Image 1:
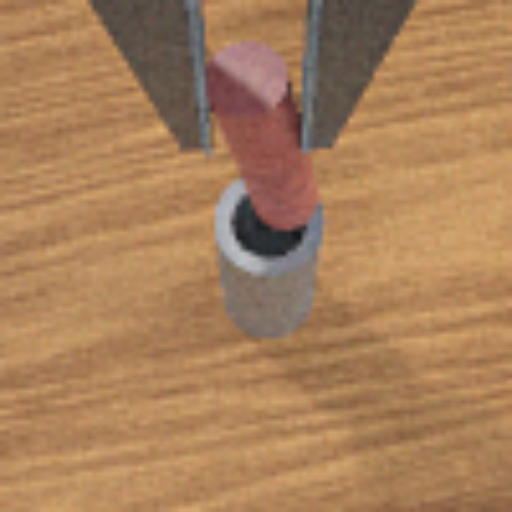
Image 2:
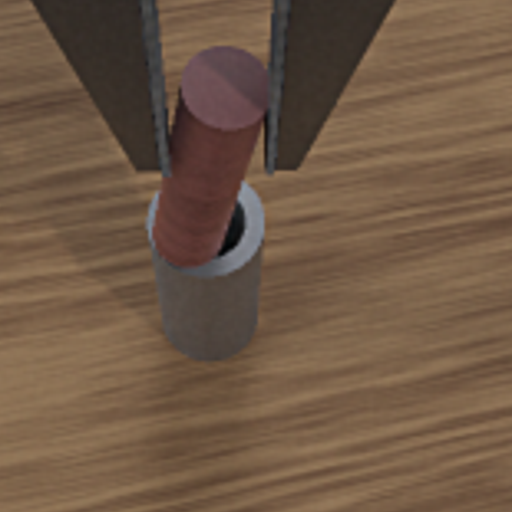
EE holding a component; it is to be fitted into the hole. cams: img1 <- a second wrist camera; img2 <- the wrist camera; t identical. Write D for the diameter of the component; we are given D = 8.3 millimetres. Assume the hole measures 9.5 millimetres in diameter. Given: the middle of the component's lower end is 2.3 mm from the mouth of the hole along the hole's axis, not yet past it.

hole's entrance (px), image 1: (269, 222)
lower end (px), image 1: (285, 197)
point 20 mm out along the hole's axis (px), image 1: (269, 166)
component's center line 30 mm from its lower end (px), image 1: (253, 102)
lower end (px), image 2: (187, 234)
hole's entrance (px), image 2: (206, 221)
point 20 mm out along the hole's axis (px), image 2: (203, 148)
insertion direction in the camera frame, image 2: [0.00, 0.24, 0.97]
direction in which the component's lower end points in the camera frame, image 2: [-0.13, 0.24, 0.96]
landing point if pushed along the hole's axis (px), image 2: (188, 241)
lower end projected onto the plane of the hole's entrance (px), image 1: (285, 203)
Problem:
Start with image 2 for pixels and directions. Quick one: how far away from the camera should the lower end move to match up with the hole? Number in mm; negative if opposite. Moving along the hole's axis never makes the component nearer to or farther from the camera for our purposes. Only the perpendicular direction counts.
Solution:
2
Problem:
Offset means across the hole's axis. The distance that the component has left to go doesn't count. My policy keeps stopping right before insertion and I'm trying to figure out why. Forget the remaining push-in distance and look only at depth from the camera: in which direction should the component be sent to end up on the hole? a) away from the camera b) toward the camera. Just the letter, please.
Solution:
a
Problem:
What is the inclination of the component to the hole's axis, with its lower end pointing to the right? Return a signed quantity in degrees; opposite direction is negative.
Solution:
-7.3
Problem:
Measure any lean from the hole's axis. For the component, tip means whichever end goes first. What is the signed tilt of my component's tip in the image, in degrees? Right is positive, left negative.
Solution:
-7.3°
